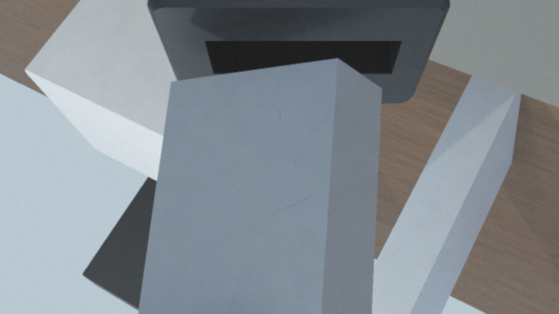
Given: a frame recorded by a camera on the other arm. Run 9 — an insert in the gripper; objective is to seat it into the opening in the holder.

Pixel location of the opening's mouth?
[303, 58]

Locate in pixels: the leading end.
[274, 85]

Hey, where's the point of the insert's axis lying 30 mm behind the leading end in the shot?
[255, 282]

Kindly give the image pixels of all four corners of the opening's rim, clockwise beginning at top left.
[204, 40], [402, 40], [391, 73], [213, 73]

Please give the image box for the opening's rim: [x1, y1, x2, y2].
[204, 40, 402, 73]

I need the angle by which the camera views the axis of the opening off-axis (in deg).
67°

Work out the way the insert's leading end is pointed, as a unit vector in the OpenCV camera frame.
[0.08, -0.94, 0.34]

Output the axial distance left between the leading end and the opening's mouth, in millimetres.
6 mm

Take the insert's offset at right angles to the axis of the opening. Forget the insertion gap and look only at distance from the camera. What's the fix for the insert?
Move it away from the camera.

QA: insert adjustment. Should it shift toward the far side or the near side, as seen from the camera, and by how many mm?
Far side, 4 mm

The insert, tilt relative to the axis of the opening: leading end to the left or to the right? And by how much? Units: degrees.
right, 4°

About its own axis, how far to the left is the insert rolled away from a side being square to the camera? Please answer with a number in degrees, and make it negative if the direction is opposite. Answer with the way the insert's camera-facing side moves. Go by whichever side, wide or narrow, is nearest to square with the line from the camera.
35

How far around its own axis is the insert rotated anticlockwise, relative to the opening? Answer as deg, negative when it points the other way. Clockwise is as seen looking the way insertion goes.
32

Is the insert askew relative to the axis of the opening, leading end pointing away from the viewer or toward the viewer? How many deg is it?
toward, 2°

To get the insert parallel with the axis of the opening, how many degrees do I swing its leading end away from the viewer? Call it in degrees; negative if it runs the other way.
2
